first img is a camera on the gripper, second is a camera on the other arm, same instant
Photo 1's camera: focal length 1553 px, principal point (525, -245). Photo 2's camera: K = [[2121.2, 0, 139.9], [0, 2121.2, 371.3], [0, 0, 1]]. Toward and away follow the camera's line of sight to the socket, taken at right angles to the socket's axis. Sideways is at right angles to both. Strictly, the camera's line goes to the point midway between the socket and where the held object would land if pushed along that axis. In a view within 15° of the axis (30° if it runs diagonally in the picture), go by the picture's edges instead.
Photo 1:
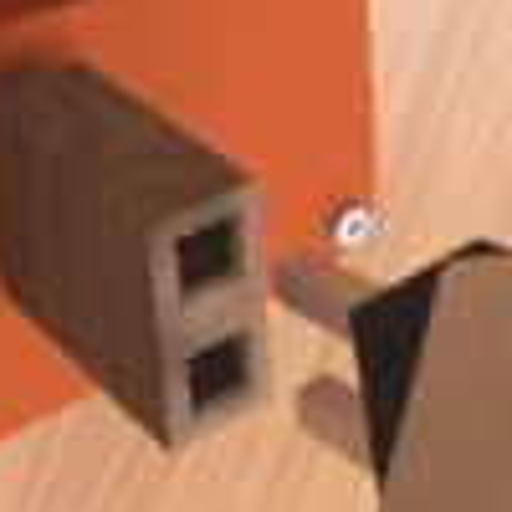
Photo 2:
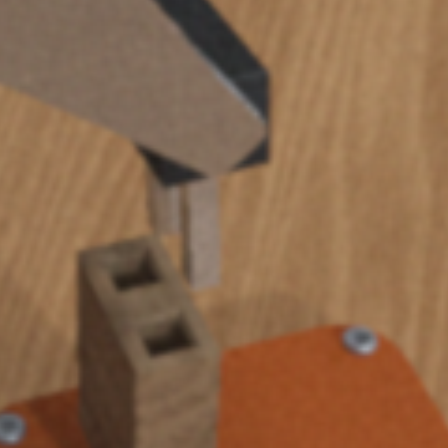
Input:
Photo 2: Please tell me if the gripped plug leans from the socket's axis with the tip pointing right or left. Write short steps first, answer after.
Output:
Tip at (183, 252)
10 mm back along its center line: (180, 184)
If it were straight, that would be at (185, 191)
The difference has a component of 5.4 px left
At about 8.42 px/mm, that's 5.4 / 8.42 = 0.6 mm
Its back end leans asin(0.6 / 10) = 3° that way, so its tip points right
Final answer: Right
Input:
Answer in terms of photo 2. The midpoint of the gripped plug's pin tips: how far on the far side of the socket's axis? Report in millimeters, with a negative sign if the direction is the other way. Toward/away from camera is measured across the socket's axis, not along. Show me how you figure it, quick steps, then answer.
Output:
Photo 2: tip at (183, 252), socket at (147, 301)
Photo 1: tip at (302, 337), socket at (213, 317)
Let g be the gap along the axis, d the offset away from photo 2's camera, and s the offset to the right in photo 2
s ≈ 4.3 mm
In photo 2 it looks 6.0 mm out along the axis: 0.71 g + 0.7 d - 0.01 s = 6.0
In photo 1 it looks 7.2 mm out along the axis: 0.7 g - 0.4 d + 0.59 s = 7.2
Solving: g = 7.3 mm, d = 1.2 mm
Final answer: 1.2
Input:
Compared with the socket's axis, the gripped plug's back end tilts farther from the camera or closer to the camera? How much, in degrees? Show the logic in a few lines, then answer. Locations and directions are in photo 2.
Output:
Tip at (183, 252)
10 mm back along its center line: (180, 184)
If it were straight, that would be at (185, 191)
The difference has a component of 7.3 px farther from the camera
At about 5.59 px/mm, that's 7.3 / 5.59 = 1.3 mm
Its back end leans asin(1.3 / 10) = 7° that way, so its tip points closer to the camera
Final answer: Farther, 7°
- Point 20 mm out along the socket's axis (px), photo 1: (350, 429)
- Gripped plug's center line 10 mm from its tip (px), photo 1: (370, 377)
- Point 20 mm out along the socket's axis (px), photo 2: (149, 179)
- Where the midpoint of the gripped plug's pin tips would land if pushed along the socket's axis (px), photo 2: (181, 295)
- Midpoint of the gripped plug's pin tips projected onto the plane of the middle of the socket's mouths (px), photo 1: (255, 300)
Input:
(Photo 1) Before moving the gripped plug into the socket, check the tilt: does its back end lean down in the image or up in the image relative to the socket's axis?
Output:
Up
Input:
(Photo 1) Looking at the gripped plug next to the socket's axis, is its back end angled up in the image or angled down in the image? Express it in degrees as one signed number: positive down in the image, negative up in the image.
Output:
-4
